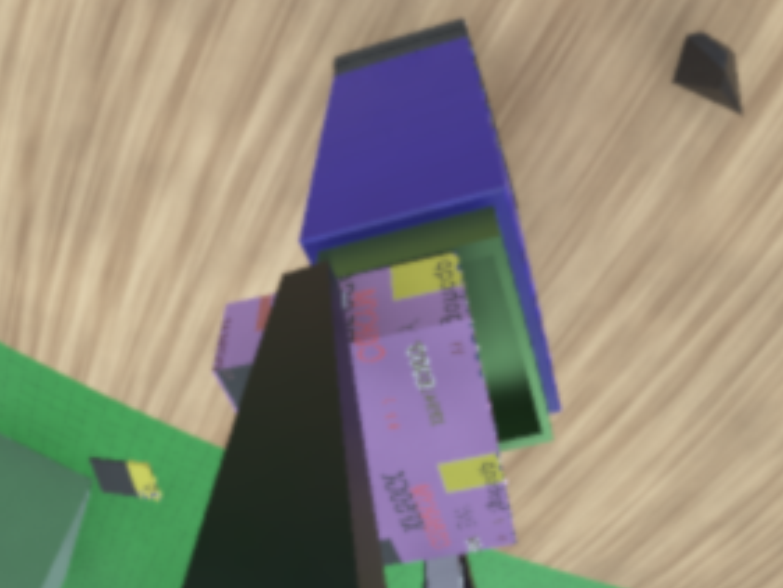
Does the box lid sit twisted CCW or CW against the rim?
It sits twisted 5° CW.
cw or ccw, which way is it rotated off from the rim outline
cw
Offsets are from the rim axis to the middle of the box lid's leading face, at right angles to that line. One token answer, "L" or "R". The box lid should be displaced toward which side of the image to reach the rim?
R
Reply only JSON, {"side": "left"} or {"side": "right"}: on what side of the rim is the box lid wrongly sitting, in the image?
{"side": "left"}
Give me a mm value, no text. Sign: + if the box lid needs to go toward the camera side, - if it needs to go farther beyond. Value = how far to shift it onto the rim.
-4.4
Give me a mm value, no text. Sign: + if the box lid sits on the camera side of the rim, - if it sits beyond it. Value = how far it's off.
4.4
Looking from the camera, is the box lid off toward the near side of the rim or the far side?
Near side
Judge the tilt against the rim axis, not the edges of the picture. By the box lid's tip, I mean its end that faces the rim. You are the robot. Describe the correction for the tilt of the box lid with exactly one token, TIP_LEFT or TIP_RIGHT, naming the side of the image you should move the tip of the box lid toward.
TIP_RIGHT
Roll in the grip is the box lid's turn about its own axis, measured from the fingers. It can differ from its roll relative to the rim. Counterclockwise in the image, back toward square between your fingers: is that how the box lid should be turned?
Yes
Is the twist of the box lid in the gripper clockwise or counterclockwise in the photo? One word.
clockwise
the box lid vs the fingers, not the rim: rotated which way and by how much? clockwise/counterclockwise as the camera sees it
clockwise, 5°
